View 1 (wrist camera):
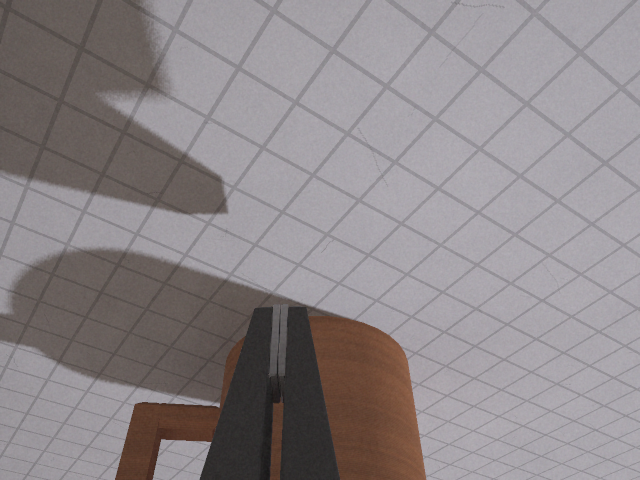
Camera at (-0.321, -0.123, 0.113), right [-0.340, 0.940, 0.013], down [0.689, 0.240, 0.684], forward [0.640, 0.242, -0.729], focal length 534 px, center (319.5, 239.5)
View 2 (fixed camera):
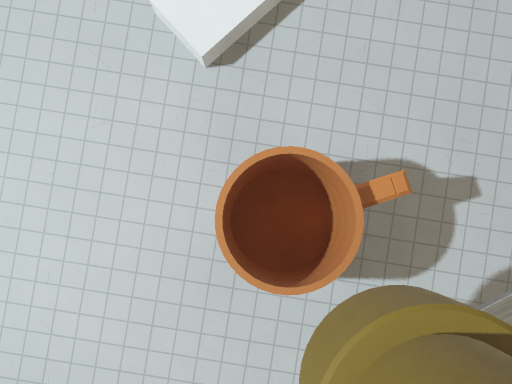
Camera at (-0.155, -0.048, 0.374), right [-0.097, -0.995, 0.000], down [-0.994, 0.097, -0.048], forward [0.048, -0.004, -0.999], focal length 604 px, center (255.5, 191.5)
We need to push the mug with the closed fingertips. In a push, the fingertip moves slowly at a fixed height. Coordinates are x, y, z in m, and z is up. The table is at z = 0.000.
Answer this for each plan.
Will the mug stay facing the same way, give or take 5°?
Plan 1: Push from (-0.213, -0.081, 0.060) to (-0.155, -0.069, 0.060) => Yes.
